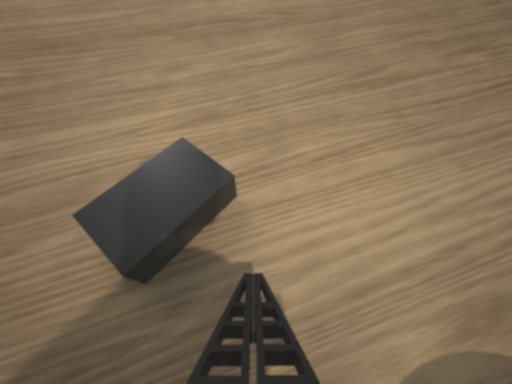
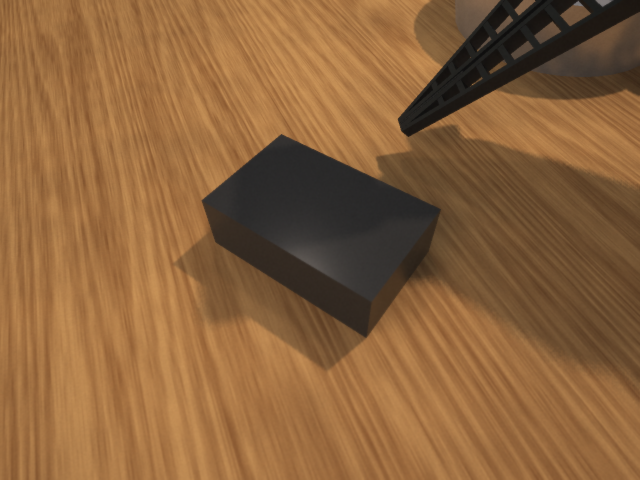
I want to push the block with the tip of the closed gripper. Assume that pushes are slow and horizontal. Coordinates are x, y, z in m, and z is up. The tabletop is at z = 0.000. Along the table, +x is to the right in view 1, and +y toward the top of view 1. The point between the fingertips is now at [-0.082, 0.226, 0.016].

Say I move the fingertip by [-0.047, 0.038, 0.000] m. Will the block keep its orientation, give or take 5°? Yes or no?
Yes
